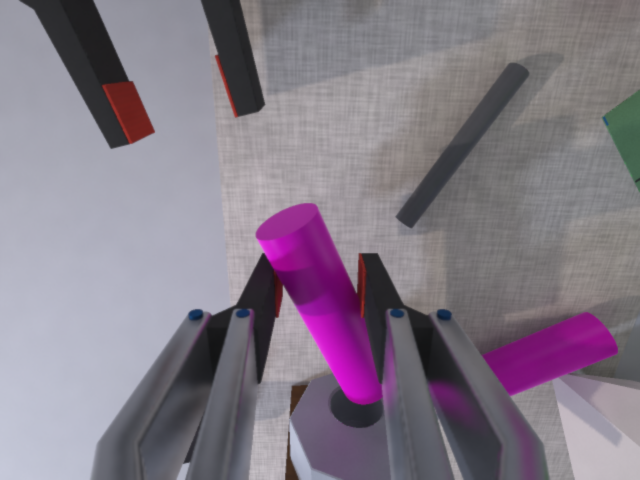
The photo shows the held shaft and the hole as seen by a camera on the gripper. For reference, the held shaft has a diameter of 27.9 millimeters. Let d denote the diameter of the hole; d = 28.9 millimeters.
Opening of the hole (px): (356, 403)
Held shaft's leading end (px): (367, 380)
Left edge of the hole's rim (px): (330, 400)
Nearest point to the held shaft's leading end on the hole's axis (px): (357, 382)
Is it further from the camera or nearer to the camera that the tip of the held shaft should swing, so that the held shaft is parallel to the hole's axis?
Nearer
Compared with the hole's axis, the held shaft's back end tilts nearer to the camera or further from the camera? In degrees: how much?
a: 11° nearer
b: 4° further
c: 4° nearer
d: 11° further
a
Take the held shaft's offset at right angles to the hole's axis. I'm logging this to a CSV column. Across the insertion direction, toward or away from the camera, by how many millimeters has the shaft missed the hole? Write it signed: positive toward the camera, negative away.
-2
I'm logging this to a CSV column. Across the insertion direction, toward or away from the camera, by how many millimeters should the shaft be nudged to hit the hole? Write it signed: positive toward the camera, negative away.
2
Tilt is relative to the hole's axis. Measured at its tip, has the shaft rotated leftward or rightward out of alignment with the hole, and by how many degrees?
Rightward, 21°
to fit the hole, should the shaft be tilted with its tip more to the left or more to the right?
left
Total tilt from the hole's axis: 24°
